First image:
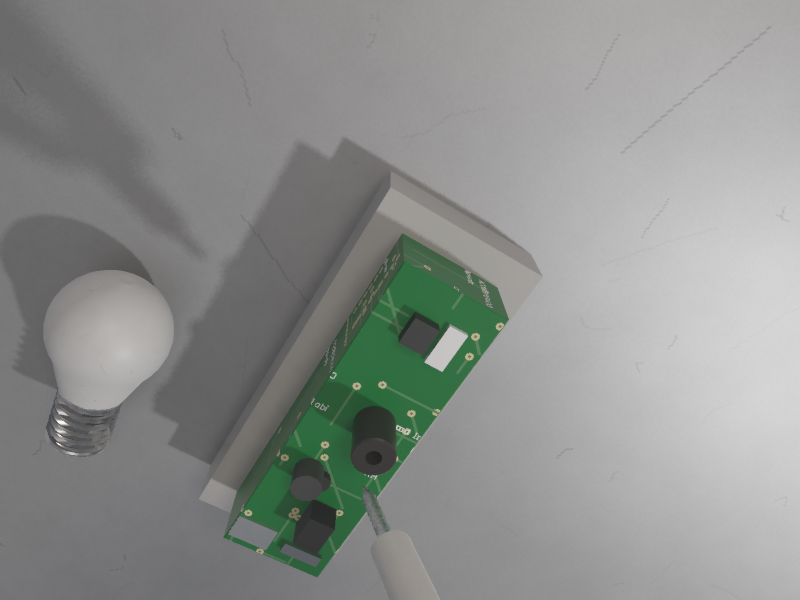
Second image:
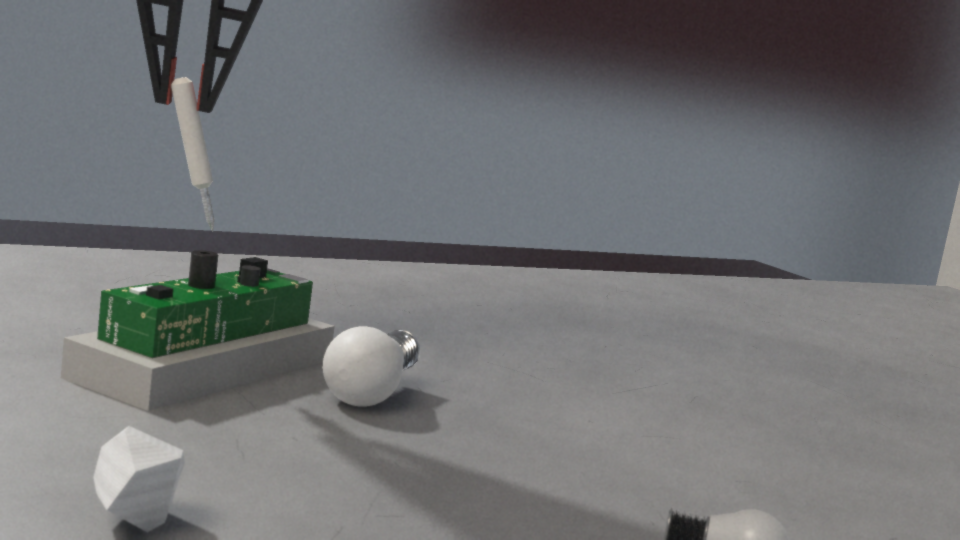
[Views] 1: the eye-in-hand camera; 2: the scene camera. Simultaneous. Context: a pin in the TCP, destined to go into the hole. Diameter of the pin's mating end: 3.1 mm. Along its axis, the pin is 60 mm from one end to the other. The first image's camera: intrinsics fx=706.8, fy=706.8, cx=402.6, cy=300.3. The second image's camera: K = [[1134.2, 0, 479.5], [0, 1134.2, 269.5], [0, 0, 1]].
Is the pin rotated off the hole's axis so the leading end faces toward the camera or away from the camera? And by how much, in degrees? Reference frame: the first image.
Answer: 3 degrees away
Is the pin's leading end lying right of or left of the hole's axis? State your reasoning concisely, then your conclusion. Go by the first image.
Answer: Leading end at [363, 486], hole at [373, 458]
Gap along the axis ≈ 8.8 mm
Pushed straight in, it lands at [364, 461]
Its miss has a component of 9.0 px left
Scale that way ≈ 4.41 px/mm
Offset = 9.0 / 4.41 = 2.0 mm
=> Left
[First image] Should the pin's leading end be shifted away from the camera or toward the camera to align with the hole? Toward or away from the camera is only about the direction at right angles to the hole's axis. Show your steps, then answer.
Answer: The first image: leading end at [363, 486], hole at [373, 458]
The second image: leading end at [212, 231], hole at [204, 253]
Let g be the gap along the axis, d the offset away from the first image's camera, and s the offset to the right in the first image
s ≈ -2.0 mm
In the first image it looks 6.0 mm out along the axis: 0.6 g + 0.8 d + 0.01 s = 6.0
In the second image it looks 8.7 mm out along the axis: 0.98 g + 0.2 d + 0.05 s = 8.7
Solving: g = 8.8 mm, d = 0.9 mm
=> Toward
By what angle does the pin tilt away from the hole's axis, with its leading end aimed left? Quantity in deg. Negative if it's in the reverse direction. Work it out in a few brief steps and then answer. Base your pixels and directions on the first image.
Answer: Leading end at [363, 486]
30 mm back along its center line: [408, 586]
If it were straight, that would be at [358, 597]
The difference has a component of 49.3 px right
At about 5.62 px/mm, that's 49.3 / 5.62 = 8.8 mm
Its back end leans asin(8.8 / 30) = 17° that way, so its leading end points left
=> 17
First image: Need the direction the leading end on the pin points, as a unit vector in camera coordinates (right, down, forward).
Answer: [-0.32, -0.37, 0.87]
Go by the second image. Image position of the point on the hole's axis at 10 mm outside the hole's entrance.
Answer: [207, 228]
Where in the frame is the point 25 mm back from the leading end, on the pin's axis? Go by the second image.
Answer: [199, 169]
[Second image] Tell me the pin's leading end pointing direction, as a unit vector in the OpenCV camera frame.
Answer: [0.15, 0.96, 0.23]
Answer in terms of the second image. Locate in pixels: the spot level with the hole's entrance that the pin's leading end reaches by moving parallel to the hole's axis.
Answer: [210, 253]
